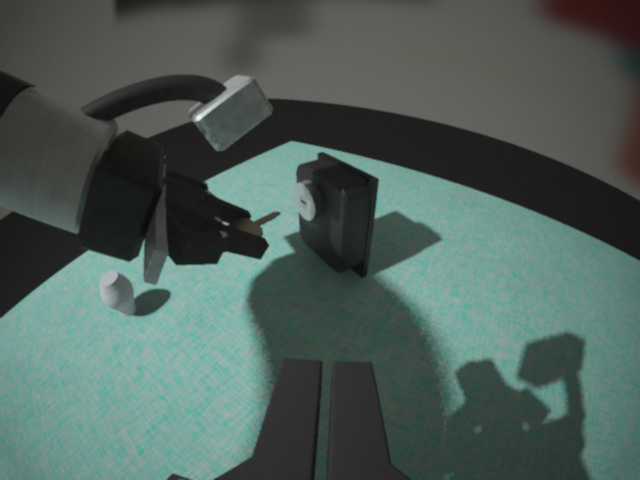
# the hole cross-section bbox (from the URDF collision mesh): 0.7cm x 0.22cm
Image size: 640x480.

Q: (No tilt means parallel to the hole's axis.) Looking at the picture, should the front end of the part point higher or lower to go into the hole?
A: lower
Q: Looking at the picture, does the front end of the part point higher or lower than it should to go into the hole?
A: higher
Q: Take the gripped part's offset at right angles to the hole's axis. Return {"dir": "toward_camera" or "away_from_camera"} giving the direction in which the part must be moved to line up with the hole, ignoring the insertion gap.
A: {"dir": "away_from_camera"}
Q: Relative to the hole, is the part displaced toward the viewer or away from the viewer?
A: Toward the viewer
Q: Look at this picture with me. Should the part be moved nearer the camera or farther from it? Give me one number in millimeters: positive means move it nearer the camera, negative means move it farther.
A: -6 mm
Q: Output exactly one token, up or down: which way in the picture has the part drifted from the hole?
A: down
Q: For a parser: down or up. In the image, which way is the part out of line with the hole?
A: down
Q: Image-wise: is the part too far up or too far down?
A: Too far down
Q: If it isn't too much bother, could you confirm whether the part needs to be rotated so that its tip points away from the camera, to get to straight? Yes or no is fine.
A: No
